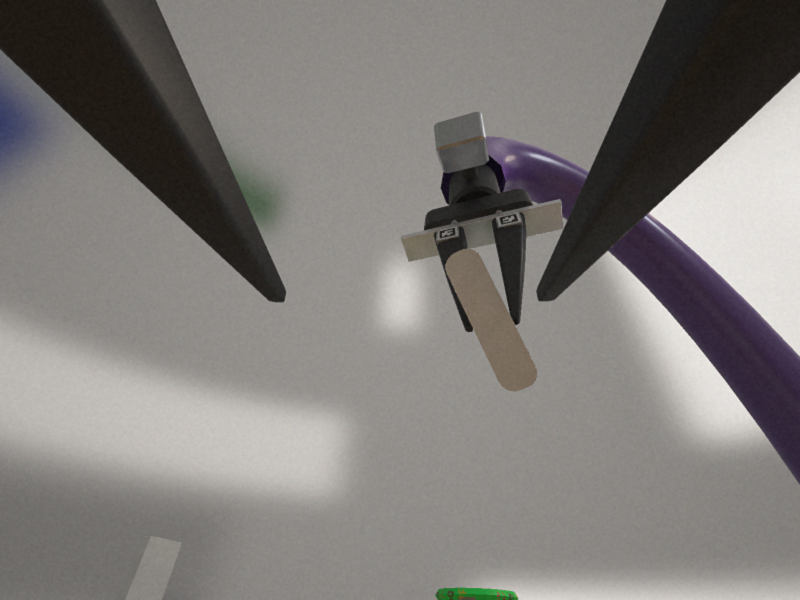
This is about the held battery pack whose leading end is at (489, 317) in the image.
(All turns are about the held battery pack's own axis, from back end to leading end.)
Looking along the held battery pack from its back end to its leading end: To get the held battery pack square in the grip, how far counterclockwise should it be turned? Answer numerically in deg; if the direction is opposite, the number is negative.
15.6
